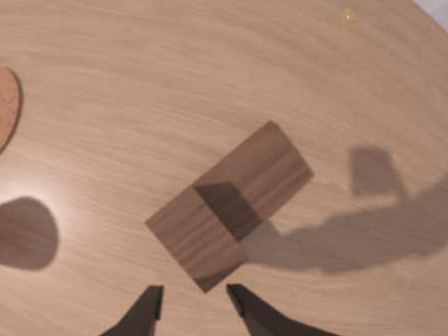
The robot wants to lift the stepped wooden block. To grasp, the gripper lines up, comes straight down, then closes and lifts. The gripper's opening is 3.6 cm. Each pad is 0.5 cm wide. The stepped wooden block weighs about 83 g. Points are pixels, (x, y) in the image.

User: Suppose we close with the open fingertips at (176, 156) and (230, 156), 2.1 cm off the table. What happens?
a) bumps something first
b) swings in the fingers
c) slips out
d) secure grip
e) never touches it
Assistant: e
